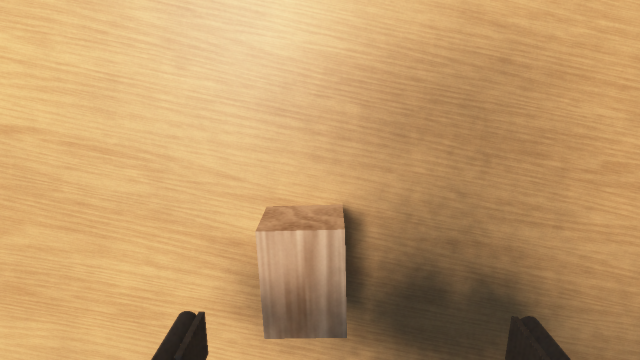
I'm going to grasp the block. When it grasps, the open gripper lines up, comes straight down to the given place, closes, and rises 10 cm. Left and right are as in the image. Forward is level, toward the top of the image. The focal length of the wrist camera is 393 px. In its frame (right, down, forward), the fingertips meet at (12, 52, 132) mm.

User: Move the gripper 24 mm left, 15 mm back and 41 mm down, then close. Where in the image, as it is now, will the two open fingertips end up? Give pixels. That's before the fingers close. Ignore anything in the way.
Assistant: (182, 302) and (408, 305)

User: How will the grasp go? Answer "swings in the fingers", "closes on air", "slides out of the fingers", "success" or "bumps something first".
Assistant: success

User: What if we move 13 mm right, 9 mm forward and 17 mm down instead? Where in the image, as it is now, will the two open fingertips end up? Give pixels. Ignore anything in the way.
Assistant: (252, 283) and (525, 287)

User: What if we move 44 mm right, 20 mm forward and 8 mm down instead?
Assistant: (337, 268) and (636, 272)

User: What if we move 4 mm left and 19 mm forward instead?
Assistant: (189, 281) and (501, 285)

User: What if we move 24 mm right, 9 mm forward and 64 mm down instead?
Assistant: (292, 233) and (501, 235)

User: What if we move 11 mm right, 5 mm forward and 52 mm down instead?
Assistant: (263, 252) and (482, 254)

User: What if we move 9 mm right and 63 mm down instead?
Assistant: (264, 250) and (470, 253)

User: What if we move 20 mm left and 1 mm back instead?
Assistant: (148, 333) and (446, 338)
